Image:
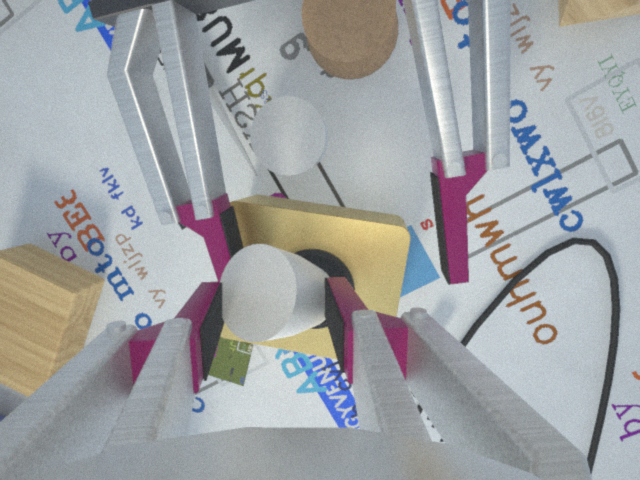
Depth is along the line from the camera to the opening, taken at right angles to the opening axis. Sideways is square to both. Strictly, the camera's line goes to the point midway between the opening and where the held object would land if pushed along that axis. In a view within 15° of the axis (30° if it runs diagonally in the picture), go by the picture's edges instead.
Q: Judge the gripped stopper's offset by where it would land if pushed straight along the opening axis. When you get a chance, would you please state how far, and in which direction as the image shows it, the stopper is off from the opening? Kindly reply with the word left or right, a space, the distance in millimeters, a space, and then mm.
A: left 1 mm
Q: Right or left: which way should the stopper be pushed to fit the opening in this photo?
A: It should be pushed to the right.
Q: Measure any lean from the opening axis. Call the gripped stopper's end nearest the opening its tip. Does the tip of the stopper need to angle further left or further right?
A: Further left
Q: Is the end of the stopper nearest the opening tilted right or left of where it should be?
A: right
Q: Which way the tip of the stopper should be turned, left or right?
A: It should be turned to the left.
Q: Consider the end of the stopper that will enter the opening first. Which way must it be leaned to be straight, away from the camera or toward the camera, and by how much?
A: Toward the camera, 7°
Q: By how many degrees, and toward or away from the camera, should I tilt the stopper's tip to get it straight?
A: 7 degrees, toward the camera.
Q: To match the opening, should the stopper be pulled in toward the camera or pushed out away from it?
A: Pushed out
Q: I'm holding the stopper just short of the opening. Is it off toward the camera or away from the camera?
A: It's off toward the camera.
